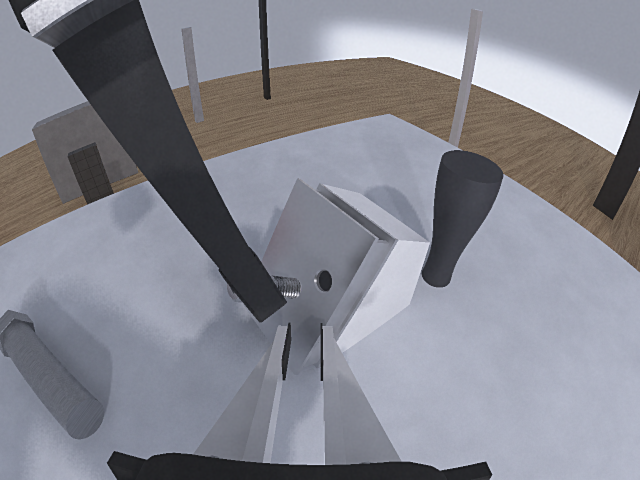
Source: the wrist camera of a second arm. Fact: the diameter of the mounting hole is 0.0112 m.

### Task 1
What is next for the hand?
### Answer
Tilt the held bolt's back end 7° toward the bottom of the picture, pivoting on its leading end. Shift the held bolt 2.6 mm toward the top of the picture and 1.5 mm to the far side. Then push it straight in.

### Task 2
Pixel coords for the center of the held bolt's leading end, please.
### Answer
(295, 288)

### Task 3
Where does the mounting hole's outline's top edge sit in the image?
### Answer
(322, 270)

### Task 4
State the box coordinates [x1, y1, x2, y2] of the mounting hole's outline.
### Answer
[315, 270, 330, 291]

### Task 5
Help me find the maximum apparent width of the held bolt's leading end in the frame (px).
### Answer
20

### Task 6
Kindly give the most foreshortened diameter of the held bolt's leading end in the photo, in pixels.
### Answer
13

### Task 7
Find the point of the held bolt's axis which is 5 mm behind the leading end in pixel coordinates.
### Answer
(286, 287)

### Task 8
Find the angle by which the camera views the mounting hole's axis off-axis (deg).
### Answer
43

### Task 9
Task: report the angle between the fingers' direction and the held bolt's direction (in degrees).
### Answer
39

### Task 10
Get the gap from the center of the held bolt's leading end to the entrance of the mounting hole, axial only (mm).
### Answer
21.3
